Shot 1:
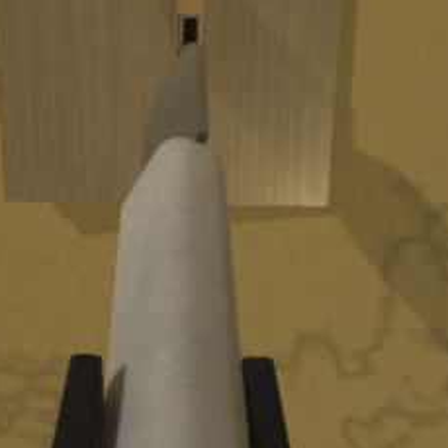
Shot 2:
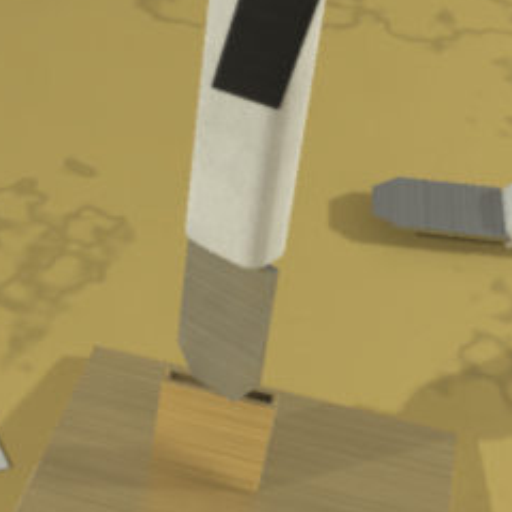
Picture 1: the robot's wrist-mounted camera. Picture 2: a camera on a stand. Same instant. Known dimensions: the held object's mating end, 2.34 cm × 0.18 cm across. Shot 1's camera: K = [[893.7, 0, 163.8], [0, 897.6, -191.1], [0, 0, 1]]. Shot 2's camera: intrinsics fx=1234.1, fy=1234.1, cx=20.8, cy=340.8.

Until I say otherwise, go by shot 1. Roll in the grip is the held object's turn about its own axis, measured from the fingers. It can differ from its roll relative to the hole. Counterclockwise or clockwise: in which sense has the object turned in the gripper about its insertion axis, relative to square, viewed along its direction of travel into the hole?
Clockwise

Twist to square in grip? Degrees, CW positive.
-28°

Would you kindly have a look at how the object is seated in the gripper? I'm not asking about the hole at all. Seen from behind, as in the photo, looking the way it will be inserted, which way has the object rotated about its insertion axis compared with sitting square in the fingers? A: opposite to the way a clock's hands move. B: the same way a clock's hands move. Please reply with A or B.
B

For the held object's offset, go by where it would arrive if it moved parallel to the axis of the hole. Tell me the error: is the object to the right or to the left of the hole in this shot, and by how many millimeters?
To the left, 3.6 millimeters

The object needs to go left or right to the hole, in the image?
Right

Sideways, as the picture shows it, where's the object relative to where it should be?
Too far left

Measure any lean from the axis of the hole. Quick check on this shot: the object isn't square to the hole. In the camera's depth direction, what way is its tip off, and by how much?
Away from the camera, 2°

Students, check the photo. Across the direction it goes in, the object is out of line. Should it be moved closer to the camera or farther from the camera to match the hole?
Farther

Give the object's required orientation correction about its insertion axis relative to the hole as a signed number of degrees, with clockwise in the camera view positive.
-28°

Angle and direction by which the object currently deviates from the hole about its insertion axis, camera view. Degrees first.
28° clockwise
